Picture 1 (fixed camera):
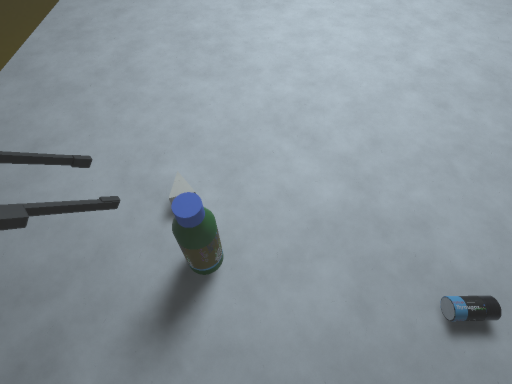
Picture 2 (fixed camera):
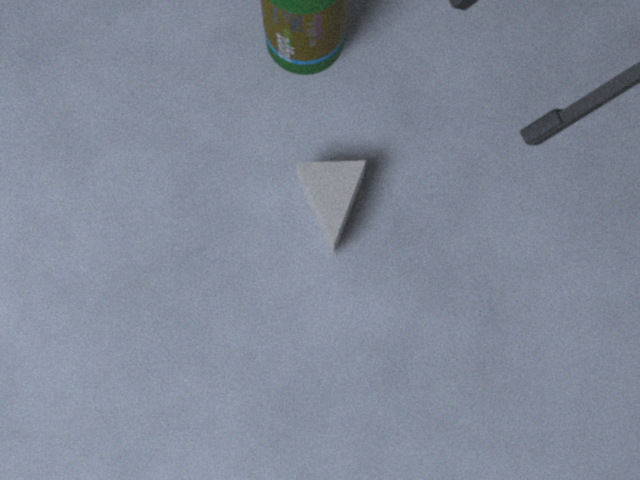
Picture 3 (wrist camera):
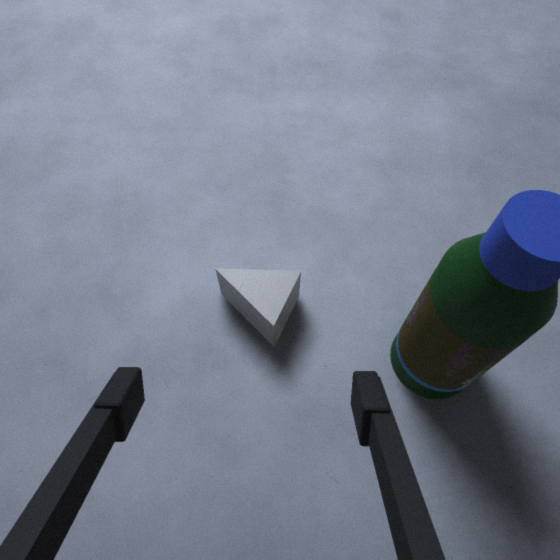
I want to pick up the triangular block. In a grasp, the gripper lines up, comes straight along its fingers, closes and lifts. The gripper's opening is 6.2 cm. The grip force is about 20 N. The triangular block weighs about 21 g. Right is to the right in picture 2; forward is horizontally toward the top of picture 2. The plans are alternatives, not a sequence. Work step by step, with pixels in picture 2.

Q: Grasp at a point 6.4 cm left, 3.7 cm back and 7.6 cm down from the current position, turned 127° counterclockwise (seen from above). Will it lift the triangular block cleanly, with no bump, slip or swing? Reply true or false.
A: Open fingertips: (313, 249) and (369, 145)
Their height above the table: 3.2 cm
Way in: clear.
The fingers overlap it by 0.2 cm from their tips.
They meet a corner or a slope.
That's too steep for friction to hold.
Answer: false

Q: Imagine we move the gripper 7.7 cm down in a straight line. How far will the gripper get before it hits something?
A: Path of the gripper's tip: (491, 69) to (464, 128)
Height above the table: 10.7 cm to 3.0 cm
Nothing is in the way.
Answer: All the way
